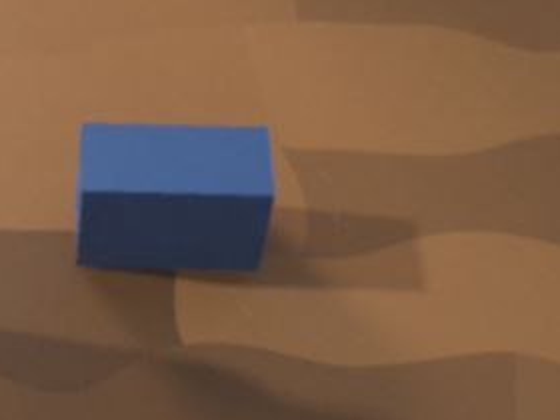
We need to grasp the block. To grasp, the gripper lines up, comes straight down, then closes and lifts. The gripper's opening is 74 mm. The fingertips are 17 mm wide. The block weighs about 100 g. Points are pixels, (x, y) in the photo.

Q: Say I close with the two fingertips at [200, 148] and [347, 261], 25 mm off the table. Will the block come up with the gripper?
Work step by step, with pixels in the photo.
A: Way in: clear.
The fingers overlap it by 23 mm from their tips.
They meet a corner or a slope.
That's too steep for friction to hold.
Answer: No.
